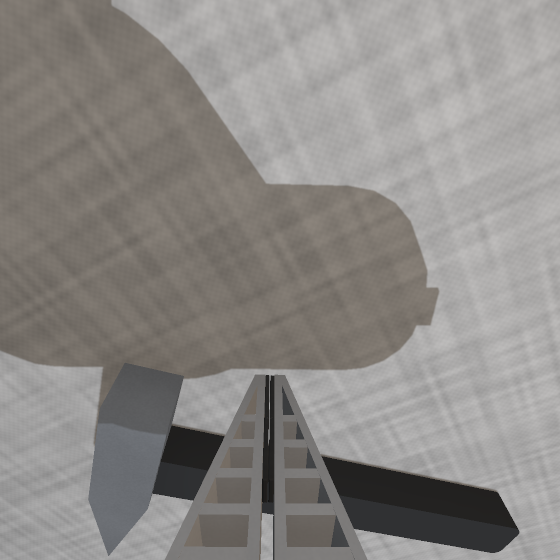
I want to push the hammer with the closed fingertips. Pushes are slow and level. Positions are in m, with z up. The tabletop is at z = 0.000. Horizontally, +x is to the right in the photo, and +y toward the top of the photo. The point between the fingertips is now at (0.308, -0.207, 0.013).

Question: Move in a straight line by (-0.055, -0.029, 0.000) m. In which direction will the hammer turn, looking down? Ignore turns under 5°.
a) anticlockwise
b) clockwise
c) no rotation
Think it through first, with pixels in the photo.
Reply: The push goes from (269, 385) to (120, 447).
In the photo, it goes mostly left.
The center of mass is at (157, 459). Projected to the push's height, it's at (155, 465).
The push's line passes above the center of mass.
Pushing left, above the center of mass, turns it counterclockwise.
Answer: a

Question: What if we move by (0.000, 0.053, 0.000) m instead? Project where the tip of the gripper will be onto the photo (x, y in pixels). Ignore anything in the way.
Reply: (267, 230)

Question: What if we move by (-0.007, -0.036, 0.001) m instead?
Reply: (252, 461)

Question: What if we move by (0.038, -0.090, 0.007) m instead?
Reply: (361, 555)

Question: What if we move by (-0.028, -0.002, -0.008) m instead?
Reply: (190, 374)
